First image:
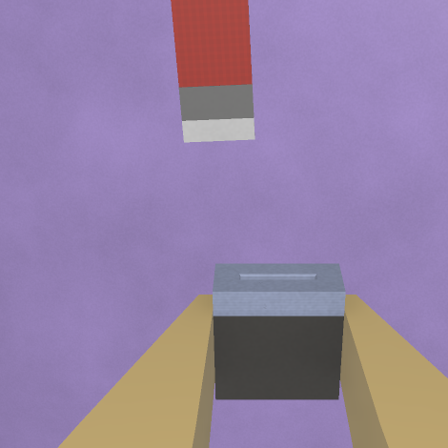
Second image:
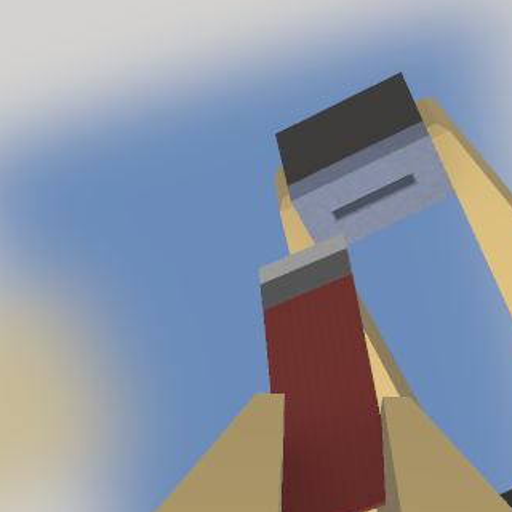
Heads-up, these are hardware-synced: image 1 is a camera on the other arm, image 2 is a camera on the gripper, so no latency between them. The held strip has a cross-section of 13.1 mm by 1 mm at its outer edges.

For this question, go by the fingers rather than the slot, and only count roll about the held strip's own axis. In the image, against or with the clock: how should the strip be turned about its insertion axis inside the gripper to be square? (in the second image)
with the clock

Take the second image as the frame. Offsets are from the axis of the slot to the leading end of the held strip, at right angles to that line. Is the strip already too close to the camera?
Yes

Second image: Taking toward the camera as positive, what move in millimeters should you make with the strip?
-8 mm

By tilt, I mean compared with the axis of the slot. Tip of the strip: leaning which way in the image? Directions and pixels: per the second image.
Right

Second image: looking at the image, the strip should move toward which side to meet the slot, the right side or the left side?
the right side

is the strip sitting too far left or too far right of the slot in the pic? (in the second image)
too far left
